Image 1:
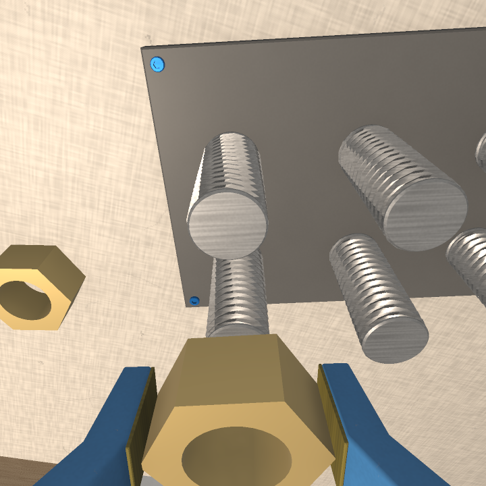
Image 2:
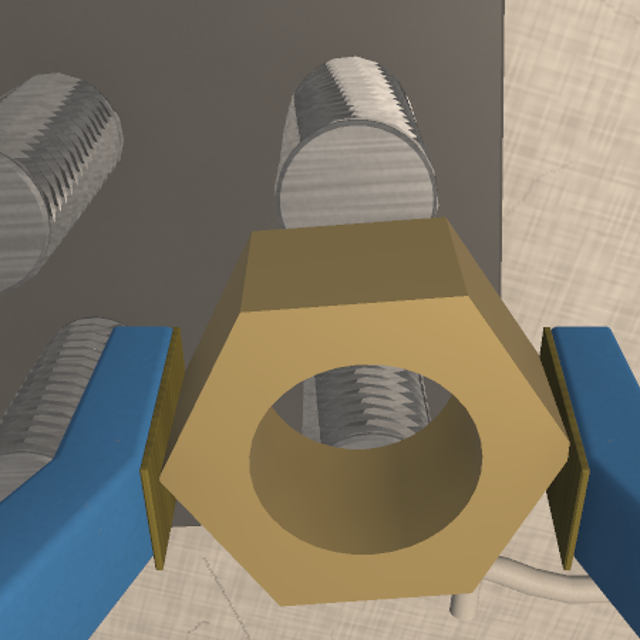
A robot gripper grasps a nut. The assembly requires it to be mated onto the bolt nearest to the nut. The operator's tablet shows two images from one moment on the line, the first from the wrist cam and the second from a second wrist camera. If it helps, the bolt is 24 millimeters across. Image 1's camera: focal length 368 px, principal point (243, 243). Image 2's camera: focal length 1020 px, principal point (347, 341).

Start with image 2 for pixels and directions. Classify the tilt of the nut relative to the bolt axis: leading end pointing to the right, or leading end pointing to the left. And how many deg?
0 deg

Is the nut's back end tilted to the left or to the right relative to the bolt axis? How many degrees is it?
0 deg

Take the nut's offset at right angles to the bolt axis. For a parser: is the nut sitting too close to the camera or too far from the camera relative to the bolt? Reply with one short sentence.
It is too far from the camera.

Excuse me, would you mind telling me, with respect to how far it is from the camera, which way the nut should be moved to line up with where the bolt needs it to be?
Nearer the camera

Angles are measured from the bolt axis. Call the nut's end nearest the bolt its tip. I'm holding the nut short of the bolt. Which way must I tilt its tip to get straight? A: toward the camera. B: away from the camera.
B

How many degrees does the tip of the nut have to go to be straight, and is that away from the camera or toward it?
5°, away from the camera
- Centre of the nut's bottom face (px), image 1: (237, 389)
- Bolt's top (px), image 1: (237, 349)
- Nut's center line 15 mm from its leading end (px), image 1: (237, 440)
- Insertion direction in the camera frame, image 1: [-0.01, -0.53, 0.85]
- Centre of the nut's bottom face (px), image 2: (359, 367)
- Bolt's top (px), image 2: (356, 202)
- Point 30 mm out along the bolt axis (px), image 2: (363, 276)
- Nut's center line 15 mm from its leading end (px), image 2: (364, 435)
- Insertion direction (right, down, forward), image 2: [-0.02, -0.41, 0.91]
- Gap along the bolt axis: 26.1 mm
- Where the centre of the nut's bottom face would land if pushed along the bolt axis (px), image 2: (354, 290)
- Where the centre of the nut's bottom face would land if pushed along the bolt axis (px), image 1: (238, 321)

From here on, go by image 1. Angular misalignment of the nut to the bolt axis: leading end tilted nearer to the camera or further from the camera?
Further

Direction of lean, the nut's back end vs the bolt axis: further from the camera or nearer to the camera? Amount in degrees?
5 deg nearer
